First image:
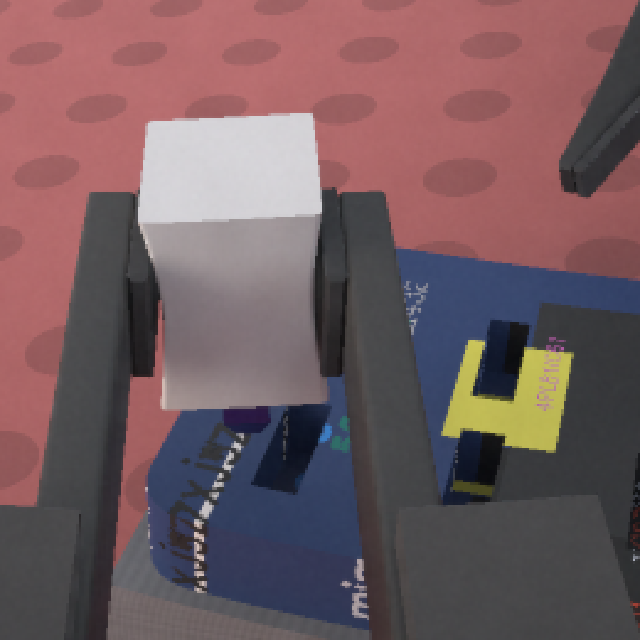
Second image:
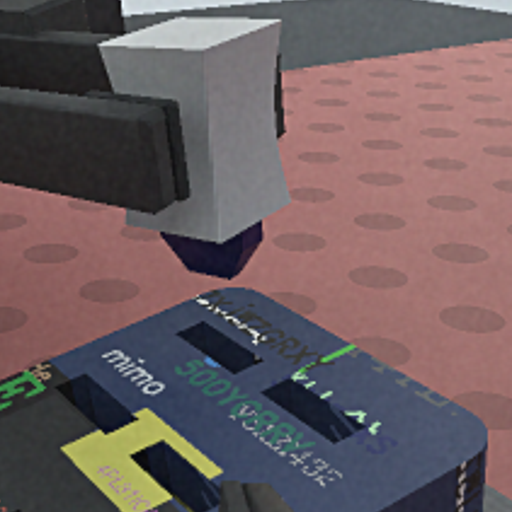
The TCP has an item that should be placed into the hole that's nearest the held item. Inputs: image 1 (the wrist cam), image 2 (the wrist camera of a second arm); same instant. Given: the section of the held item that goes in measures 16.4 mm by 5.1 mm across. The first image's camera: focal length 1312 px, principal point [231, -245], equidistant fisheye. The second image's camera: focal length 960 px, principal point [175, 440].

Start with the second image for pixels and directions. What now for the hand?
Tilt the item's rear end 4° toward the viewer, pivoting on its tip. Roll it 18° clockwise, as seen from its rear end. Shift the item 0.8 mm to the left and 6.6 mm toward the viewer. Then push it straight in.
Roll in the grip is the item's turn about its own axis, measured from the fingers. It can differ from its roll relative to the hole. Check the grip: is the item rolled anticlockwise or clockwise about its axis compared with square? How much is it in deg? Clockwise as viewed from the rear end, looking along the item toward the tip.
0°
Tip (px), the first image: [249, 409]
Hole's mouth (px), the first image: [293, 444]
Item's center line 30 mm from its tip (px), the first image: [233, 210]
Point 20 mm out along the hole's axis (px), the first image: [297, 324]
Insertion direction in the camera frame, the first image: [0.00, 0.97, 0.25]
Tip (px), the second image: [214, 272]
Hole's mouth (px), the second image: [218, 346]
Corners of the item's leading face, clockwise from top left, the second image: [188, 271], [198, 265], [239, 273], [229, 279]
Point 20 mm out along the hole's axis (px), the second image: [203, 230]
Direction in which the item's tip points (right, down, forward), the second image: [0.12, 0.83, 0.54]
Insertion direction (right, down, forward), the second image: [0.13, 0.79, 0.59]
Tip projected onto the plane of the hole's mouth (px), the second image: [220, 325]
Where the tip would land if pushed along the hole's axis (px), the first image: [248, 465]
